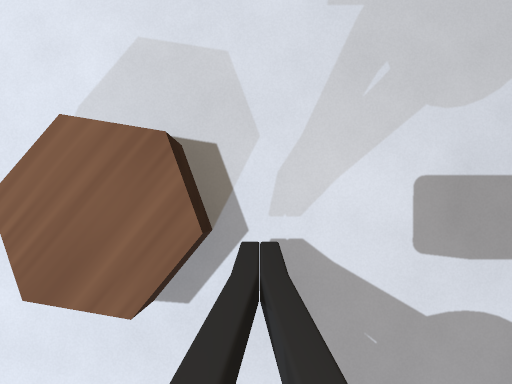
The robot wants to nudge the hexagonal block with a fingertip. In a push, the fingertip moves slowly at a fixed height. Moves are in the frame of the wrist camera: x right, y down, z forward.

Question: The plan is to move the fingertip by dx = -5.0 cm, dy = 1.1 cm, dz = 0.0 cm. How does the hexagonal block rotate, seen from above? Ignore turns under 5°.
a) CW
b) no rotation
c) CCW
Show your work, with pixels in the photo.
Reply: The push goes from [259, 256] to [101, 289].
In the photo, it goes mostly left.
The center of mass is at [110, 214].
The push's line passes below the center of mass.
Pushing left, below the center of mass, turns it clockwise.
Answer: a

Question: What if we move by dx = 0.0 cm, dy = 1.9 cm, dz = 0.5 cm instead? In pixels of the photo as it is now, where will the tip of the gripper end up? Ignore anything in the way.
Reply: [259, 311]

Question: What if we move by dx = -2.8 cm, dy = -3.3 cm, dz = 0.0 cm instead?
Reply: [170, 149]

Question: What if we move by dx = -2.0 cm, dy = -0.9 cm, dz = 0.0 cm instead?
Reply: [195, 227]

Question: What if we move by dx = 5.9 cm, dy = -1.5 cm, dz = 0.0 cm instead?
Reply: [447, 208]

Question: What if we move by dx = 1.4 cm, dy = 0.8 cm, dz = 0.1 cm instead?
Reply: [303, 280]
